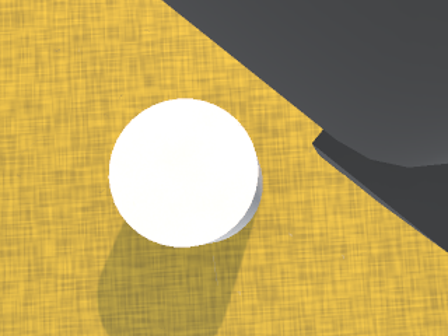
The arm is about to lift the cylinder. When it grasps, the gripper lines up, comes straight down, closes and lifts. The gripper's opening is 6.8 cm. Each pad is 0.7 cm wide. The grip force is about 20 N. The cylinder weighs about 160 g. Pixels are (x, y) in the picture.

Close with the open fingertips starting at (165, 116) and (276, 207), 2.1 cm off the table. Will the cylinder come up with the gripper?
Yes.
